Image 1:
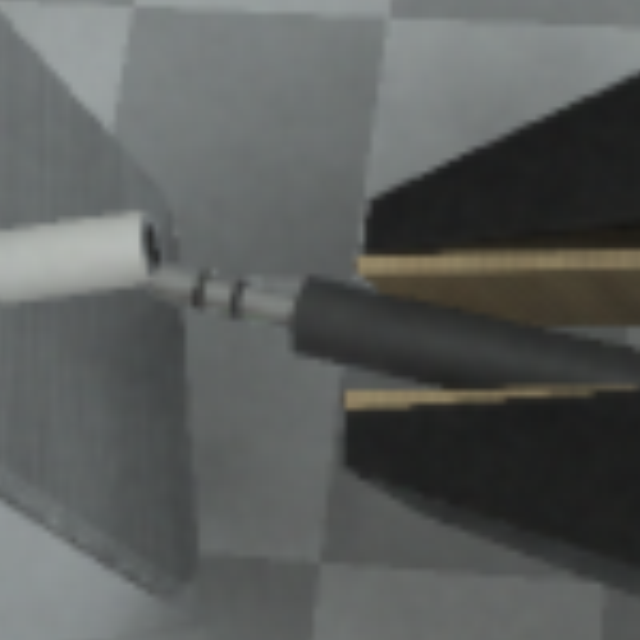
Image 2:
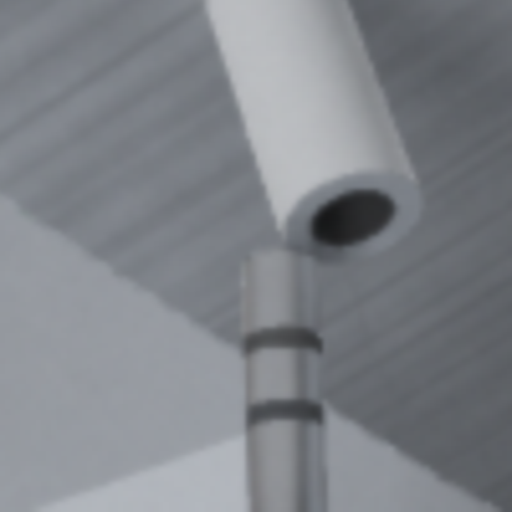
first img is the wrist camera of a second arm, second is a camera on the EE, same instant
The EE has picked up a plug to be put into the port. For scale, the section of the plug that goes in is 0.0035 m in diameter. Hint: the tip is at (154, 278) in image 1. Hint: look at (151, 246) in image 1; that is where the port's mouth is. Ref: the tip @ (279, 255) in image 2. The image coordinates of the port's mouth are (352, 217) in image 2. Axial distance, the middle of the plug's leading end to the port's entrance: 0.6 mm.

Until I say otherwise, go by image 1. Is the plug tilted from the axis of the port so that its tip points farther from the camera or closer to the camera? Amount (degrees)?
1° farther
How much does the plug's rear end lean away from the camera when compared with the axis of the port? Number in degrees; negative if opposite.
-1
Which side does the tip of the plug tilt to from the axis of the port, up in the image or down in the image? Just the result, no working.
up
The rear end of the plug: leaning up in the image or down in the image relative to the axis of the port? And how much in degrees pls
20° down
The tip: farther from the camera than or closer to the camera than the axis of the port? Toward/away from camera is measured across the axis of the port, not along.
closer
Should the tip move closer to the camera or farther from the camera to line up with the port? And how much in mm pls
2.4 mm farther
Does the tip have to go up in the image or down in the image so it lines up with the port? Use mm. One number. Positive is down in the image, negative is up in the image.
-2.9
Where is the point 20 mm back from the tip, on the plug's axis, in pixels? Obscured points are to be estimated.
(367, 329)
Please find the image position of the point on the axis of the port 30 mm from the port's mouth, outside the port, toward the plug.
(472, 200)
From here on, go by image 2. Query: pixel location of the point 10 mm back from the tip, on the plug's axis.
(286, 459)
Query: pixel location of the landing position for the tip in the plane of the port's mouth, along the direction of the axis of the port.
(276, 245)
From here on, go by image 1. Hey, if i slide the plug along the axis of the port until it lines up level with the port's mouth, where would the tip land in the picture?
(148, 279)
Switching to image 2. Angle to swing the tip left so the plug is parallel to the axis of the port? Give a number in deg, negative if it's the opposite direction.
15
